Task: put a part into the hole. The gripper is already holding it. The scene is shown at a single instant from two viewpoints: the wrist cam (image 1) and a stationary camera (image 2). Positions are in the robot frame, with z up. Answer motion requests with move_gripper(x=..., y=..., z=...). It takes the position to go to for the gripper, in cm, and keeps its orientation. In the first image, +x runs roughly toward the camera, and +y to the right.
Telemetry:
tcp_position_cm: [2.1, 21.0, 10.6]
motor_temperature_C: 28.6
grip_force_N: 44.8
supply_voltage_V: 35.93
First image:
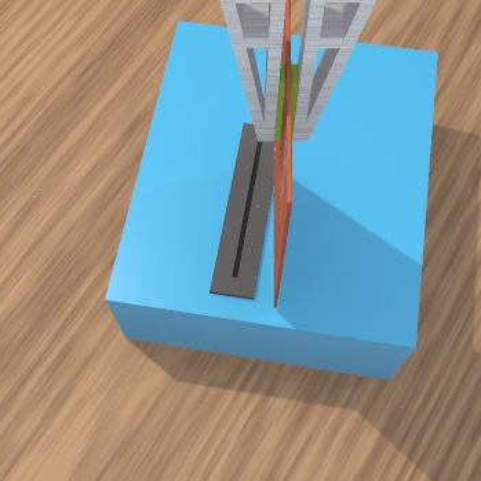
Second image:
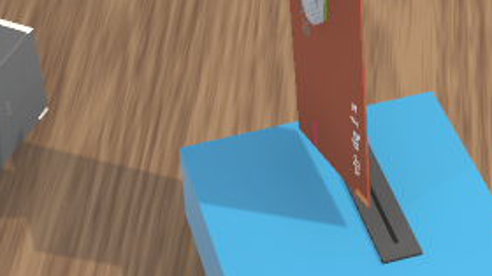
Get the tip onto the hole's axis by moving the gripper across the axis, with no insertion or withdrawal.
move_gripper(x=1.1, y=19.9, z=10.6)
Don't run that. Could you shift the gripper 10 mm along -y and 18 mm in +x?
move_gripper(x=3.9, y=20.0, z=10.6)
